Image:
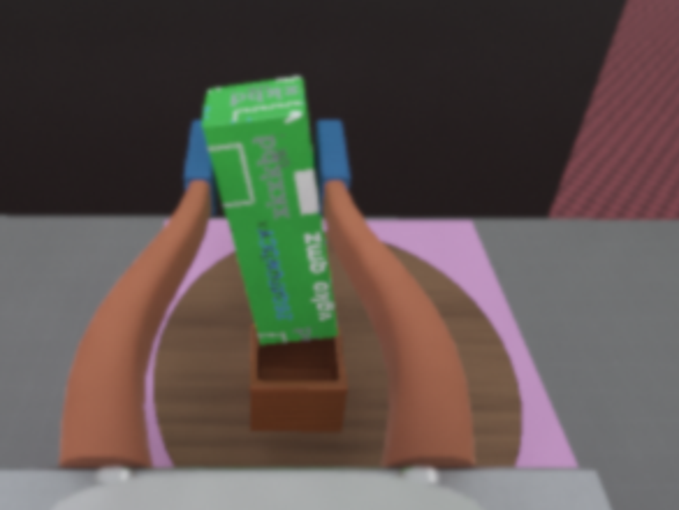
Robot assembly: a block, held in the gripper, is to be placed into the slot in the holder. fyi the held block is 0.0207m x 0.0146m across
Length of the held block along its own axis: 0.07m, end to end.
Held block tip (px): (297, 317)
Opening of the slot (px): (297, 354)
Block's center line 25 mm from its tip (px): (284, 252)
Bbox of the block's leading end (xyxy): [259, 292, 338, 345]
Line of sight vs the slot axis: 34.6 degrees
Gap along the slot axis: 10 mm
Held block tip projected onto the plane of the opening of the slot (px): (296, 341)
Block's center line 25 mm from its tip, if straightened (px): (300, 252)
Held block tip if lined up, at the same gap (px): (298, 330)
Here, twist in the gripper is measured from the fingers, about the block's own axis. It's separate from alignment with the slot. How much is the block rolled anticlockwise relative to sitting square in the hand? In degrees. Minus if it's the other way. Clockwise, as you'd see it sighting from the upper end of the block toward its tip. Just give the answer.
0.0
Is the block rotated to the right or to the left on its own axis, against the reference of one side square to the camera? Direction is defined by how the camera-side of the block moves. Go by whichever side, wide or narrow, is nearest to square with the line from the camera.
Left
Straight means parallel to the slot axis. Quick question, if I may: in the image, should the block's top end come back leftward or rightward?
It should come back 9.3° rightward.
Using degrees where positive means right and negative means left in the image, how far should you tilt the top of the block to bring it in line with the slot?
9.3°
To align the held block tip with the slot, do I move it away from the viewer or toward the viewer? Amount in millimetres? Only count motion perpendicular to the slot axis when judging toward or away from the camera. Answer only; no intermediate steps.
4 mm toward
